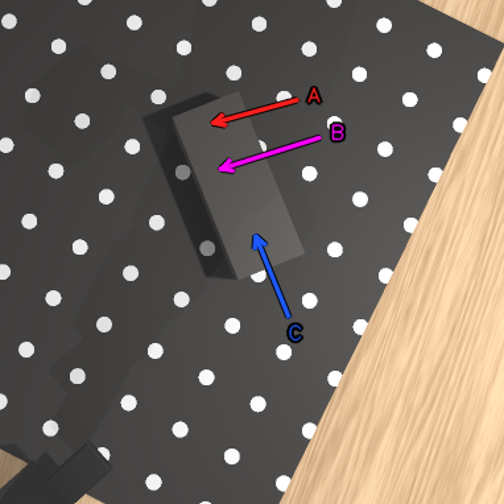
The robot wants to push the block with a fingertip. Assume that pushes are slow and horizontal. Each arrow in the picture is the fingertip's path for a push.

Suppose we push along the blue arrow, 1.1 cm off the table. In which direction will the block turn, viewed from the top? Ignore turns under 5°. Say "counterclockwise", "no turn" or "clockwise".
no turn
